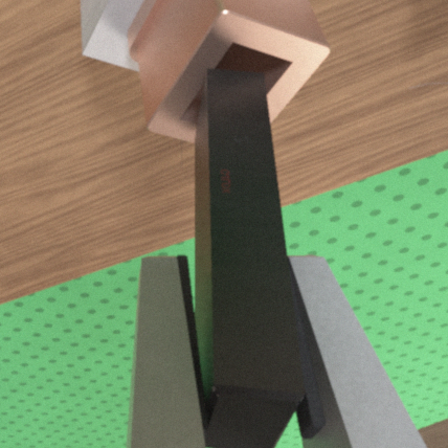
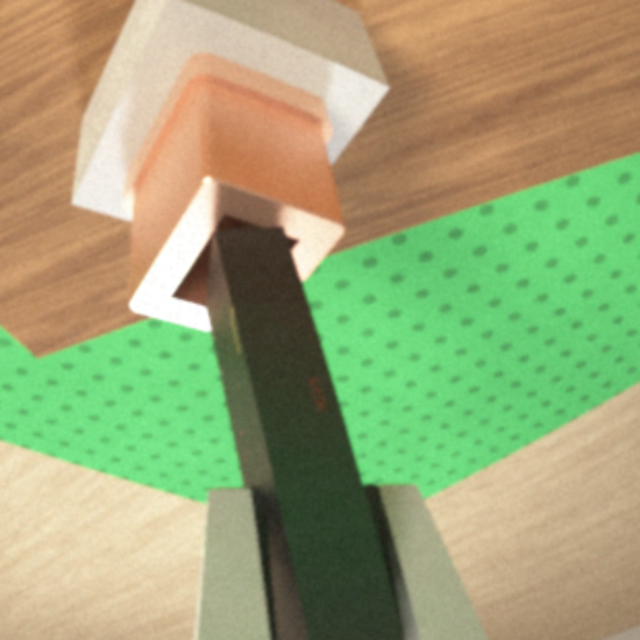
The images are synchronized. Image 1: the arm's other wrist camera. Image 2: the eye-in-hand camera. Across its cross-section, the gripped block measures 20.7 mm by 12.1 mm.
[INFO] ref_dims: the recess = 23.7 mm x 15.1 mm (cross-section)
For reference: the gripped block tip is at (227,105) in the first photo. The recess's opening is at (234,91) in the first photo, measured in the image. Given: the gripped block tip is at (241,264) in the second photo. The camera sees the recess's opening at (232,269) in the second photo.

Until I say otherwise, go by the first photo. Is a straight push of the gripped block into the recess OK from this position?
No. Swing the gripped block's tail end 7° to the right and 5° further from the camera, pivoting on its tip. Roll it 22° clockwise, as seen from its tail end. Move the gripped block 2 mm to the right and 2 mm nearer to the camera. Then push it straight in.
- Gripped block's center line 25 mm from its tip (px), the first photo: (232,186)
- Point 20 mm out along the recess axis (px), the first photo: (252,157)
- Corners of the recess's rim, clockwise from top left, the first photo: (232,41), (293,62), (235,135), (179,119)
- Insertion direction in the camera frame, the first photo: [-0.04, -0.74, 0.67]
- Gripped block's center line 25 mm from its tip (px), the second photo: (272,383)
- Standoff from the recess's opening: 1 mm
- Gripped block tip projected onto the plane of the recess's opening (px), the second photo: (241,259)
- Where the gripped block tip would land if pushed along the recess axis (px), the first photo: (226,101)

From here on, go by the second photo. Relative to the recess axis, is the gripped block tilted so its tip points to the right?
No

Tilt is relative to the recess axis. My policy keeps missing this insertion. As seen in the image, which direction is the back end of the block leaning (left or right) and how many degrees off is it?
Right, 8 degrees
